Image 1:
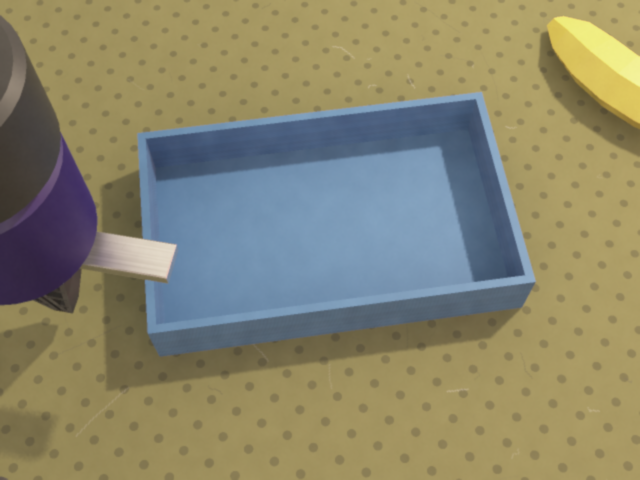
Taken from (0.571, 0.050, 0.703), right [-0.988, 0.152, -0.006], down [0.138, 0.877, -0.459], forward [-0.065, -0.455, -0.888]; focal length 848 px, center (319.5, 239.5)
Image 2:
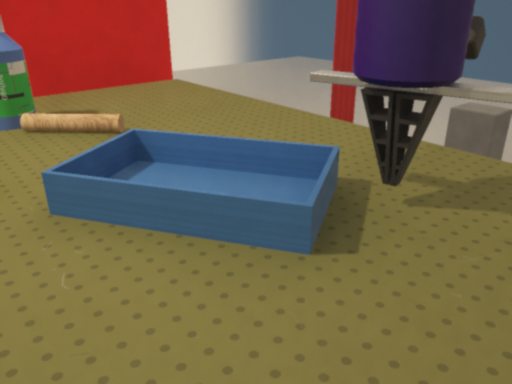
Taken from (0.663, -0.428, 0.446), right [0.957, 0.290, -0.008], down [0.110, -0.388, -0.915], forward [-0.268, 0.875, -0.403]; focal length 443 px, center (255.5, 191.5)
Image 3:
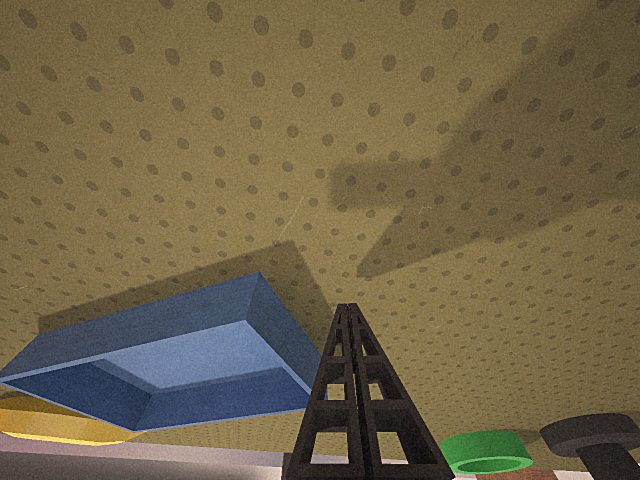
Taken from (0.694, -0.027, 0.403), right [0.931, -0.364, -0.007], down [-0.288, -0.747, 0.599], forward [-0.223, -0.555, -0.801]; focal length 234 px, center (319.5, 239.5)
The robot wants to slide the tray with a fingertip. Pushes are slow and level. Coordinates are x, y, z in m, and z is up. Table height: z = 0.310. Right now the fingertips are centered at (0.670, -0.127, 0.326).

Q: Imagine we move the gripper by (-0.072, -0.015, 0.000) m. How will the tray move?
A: It slides along with almost no turn.
